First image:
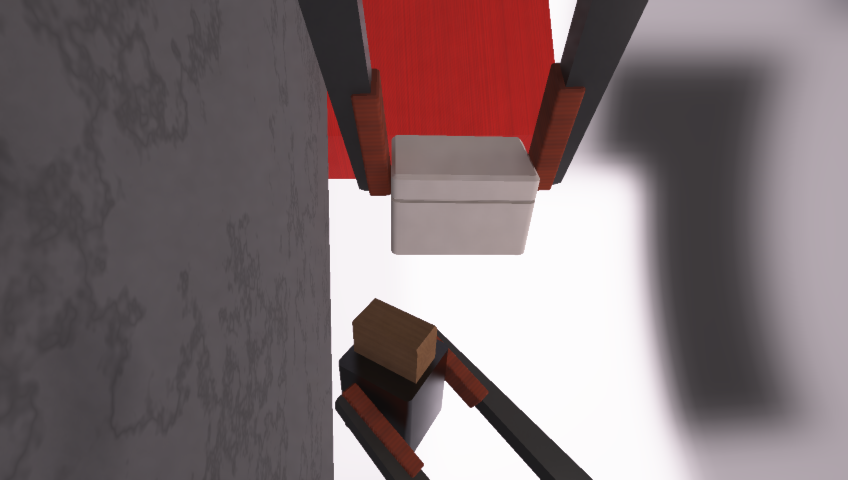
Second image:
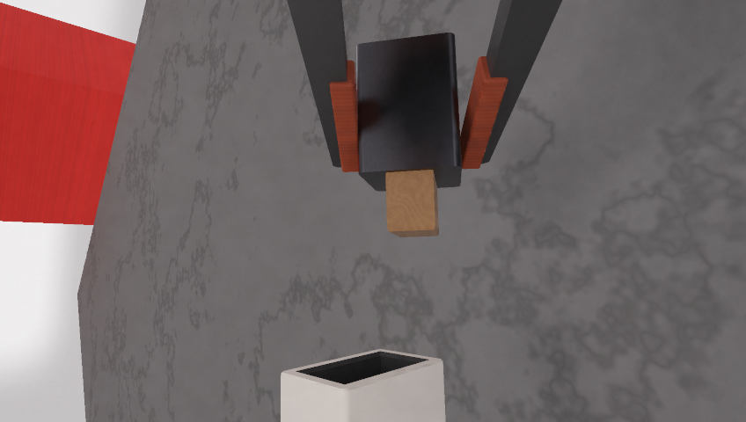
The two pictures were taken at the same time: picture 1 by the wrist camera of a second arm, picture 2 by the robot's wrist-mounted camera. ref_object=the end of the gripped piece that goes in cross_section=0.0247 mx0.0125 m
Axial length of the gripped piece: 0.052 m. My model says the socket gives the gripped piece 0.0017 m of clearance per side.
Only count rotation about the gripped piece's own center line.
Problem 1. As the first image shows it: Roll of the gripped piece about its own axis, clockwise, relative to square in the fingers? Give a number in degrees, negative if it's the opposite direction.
-10

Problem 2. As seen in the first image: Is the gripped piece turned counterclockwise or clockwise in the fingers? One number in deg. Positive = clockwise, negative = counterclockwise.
-10

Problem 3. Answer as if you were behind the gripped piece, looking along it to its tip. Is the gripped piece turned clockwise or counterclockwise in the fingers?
Clockwise
